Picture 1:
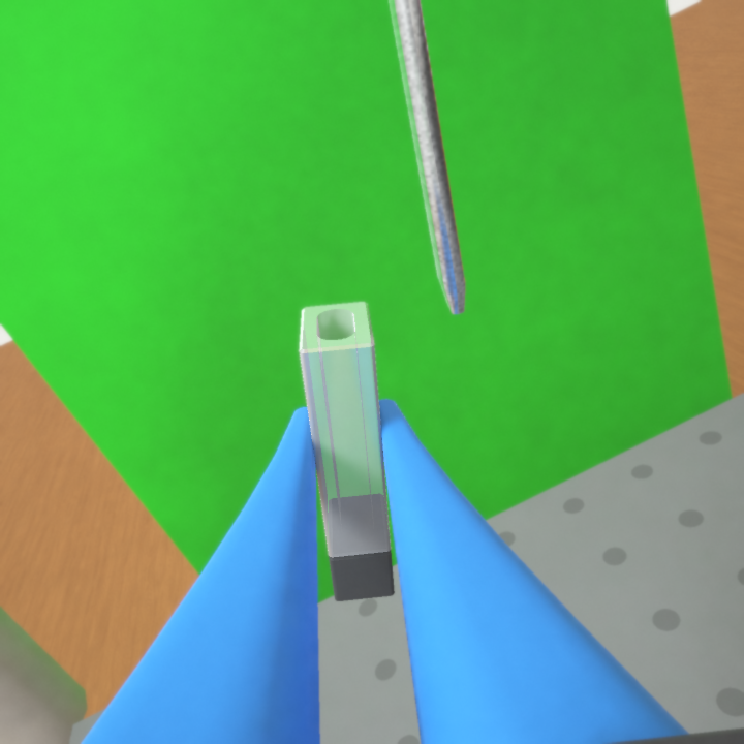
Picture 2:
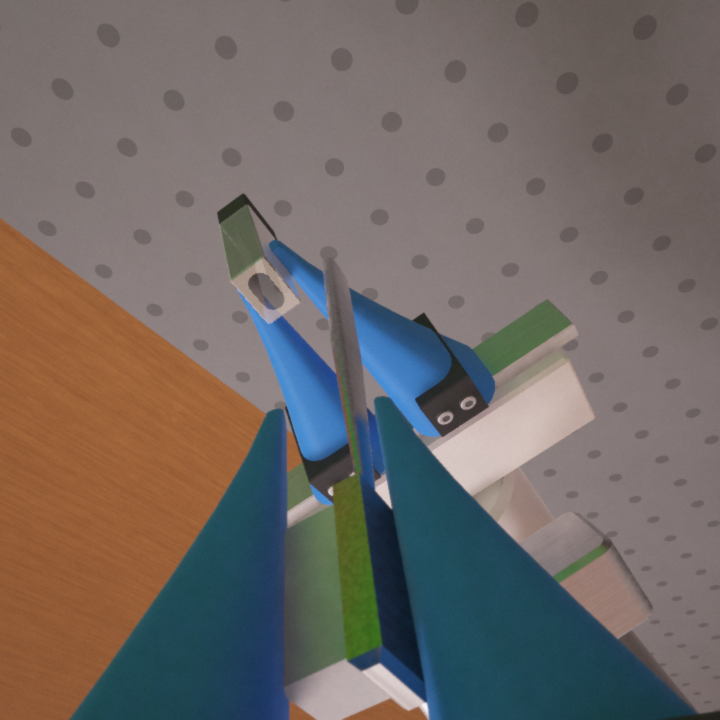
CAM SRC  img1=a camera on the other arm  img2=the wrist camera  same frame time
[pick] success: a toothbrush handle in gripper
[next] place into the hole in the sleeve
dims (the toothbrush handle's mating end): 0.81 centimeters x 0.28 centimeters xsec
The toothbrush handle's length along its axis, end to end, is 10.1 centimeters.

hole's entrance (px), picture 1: (335, 323)
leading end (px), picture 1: (456, 308)
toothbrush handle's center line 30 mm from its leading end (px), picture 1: (414, 64)
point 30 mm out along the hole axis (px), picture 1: (309, 90)
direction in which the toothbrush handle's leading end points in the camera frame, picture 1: [0.21, 0.89, 0.41]
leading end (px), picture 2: (334, 265)
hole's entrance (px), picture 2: (266, 291)
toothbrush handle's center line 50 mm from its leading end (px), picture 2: (352, 391)
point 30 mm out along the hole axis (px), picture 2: (286, 358)
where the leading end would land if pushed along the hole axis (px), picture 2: (332, 262)
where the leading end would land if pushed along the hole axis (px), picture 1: (456, 322)

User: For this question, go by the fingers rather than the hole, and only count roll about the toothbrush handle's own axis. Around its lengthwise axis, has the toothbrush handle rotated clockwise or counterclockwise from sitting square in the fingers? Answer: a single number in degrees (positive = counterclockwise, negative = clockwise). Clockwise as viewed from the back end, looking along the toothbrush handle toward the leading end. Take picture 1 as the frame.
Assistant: 28

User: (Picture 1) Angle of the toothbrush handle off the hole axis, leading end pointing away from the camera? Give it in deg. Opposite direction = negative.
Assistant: -4

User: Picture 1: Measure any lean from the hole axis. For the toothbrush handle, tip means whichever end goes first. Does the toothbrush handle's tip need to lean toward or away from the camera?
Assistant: It needs to lean away from the camera.

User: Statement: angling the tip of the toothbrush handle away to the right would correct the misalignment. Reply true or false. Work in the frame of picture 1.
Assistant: false

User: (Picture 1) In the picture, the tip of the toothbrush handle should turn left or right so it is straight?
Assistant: left

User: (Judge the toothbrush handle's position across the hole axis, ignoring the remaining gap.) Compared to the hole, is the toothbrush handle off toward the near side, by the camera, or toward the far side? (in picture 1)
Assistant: Toward the near side, 2.3 mm.

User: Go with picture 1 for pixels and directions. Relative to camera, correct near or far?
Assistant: Far

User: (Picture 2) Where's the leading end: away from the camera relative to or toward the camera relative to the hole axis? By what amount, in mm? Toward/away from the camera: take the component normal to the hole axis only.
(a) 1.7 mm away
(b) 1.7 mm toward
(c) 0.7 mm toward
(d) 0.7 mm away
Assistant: c
